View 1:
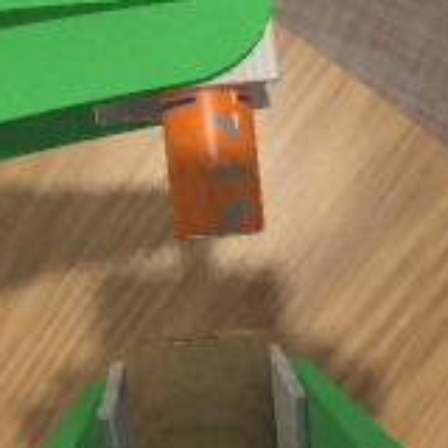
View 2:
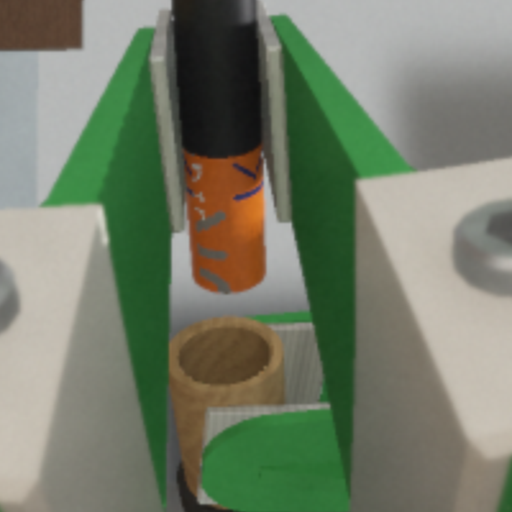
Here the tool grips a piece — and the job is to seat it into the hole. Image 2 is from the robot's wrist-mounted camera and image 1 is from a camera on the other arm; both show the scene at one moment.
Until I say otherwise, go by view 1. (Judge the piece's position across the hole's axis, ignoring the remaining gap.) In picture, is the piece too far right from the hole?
Yes

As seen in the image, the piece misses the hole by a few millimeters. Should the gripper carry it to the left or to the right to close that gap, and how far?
To the left, 4.0 mm

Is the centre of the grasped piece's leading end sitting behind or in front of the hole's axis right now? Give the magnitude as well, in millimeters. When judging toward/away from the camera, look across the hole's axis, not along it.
1.8 mm in front

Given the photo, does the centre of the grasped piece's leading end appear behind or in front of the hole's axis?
in front

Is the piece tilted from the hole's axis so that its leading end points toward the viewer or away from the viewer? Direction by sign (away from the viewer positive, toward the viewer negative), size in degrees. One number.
1.8

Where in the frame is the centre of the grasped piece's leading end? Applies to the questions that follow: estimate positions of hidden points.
x=219, y=236

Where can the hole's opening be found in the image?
x=195, y=336

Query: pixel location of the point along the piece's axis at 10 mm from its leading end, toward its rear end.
x=211, y=151

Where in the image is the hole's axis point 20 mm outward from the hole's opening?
x=178, y=168

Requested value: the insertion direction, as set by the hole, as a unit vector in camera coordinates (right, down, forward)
[0.10, 0.99, 0.09]

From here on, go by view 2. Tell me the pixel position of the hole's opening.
x=224, y=352

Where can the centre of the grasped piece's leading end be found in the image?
x=229, y=274

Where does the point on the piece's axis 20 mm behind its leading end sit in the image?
x=222, y=148

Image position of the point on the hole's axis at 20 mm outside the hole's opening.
x=212, y=239

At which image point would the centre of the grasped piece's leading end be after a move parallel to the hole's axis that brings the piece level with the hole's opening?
x=234, y=333

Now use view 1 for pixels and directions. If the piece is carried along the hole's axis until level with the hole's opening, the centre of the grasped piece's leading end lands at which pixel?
x=229, y=334

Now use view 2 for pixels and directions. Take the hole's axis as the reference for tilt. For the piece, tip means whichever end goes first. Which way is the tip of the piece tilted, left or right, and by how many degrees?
Left, 1.8 degrees

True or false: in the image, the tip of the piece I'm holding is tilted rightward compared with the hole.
False
